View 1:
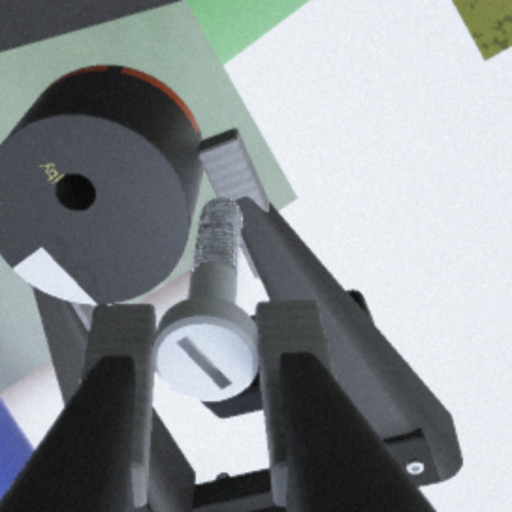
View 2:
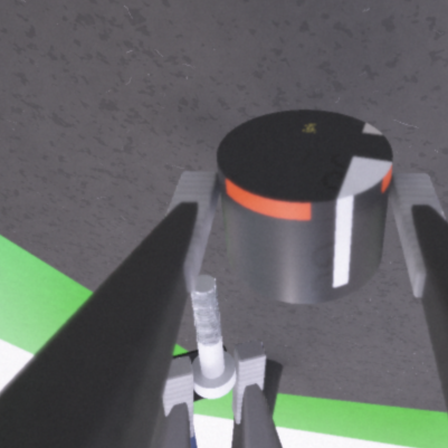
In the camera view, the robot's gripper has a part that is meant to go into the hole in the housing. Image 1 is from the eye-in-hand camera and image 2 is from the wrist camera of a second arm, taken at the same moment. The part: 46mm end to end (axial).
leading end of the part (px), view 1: (221, 215)
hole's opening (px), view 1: (75, 192)
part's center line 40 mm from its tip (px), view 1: (207, 339)
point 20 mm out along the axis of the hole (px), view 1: (51, 238)
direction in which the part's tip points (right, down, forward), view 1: [0.12, -0.54, 0.84]
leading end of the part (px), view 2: (203, 283)
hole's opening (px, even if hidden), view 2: (301, 231)
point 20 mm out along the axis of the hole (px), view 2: (301, 279)
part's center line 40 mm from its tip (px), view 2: (212, 368)
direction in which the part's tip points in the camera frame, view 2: [0.00, -0.86, -0.52]
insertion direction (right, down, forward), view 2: [-0.03, -0.85, -0.53]
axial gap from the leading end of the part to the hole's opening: 11 mm
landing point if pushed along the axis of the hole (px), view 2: (198, 255)
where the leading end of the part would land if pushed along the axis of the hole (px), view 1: (225, 189)
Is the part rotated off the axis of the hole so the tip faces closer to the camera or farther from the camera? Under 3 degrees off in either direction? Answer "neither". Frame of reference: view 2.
neither
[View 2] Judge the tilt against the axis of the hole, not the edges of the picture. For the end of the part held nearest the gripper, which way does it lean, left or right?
left
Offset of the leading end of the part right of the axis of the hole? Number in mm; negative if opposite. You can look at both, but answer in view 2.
-30
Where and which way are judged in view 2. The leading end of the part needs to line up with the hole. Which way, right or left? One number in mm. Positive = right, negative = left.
30
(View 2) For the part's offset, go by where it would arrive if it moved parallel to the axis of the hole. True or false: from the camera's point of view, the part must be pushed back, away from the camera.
True
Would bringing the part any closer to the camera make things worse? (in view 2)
Yes
